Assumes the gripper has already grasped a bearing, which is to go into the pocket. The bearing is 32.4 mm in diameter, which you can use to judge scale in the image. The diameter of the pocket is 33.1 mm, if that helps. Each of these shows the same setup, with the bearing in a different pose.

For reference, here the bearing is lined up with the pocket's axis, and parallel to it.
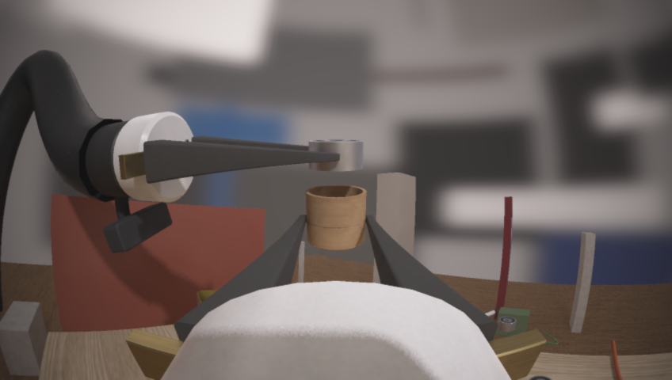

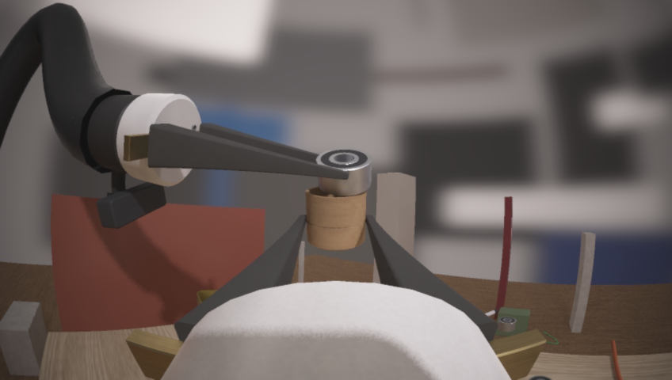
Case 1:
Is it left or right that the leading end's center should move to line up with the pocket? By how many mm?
left, 5.1 mm

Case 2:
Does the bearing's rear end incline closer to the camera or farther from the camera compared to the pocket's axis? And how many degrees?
closer, 18°
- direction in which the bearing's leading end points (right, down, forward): [0.03, 0.87, 0.50]

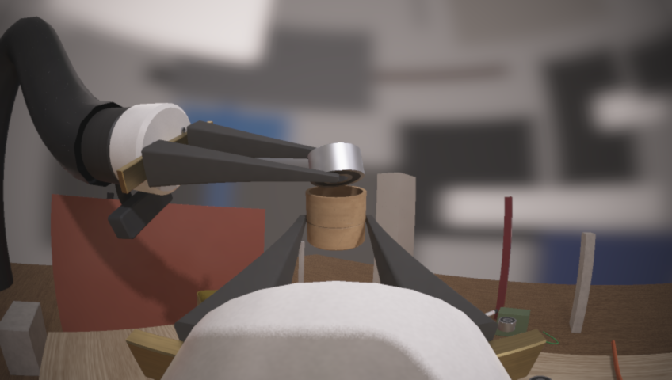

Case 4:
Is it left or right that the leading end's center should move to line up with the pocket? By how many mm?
left, 0.9 mm

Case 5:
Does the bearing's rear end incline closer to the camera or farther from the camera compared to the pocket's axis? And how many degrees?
farther, 28°
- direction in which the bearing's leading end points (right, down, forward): [0.12, 0.96, -0.26]

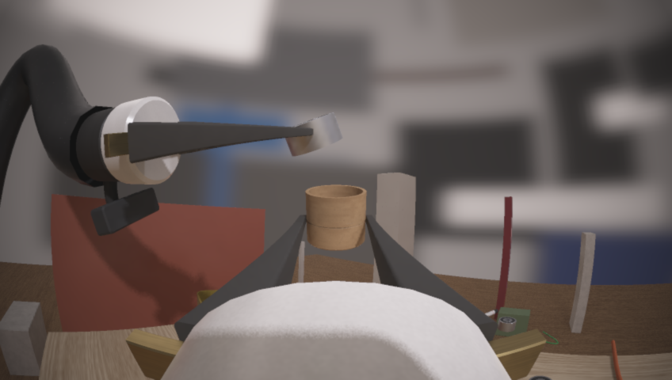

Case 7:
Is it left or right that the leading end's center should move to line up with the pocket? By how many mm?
right, 11.2 mm

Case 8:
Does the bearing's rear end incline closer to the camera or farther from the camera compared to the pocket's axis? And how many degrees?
closer, 4°
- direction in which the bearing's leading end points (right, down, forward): [0.33, 0.90, 0.28]

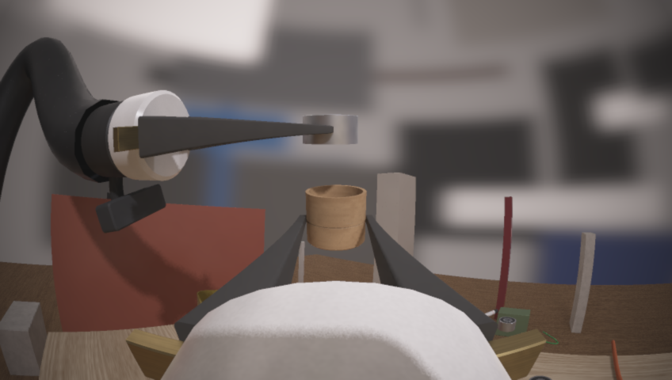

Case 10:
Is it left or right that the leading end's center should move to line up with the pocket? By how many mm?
right, 3.3 mm

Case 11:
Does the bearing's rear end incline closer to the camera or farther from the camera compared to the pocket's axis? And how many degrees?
0°
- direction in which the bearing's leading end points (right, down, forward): [0.00, 0.98, 0.21]

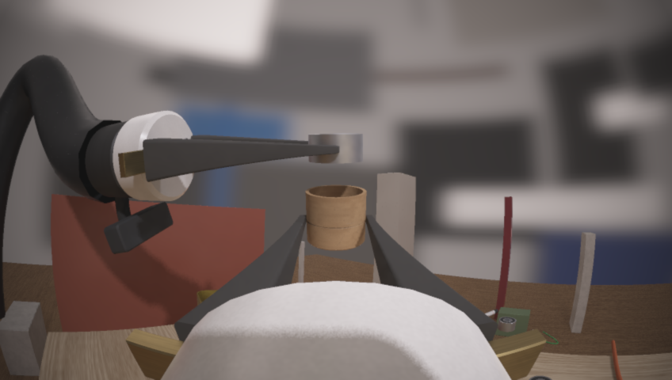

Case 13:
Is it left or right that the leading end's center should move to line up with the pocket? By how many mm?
right, 0.1 mm

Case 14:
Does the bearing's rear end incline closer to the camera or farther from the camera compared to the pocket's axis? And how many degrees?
farther, 1°
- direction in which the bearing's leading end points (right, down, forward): [0.01, 0.98, 0.19]
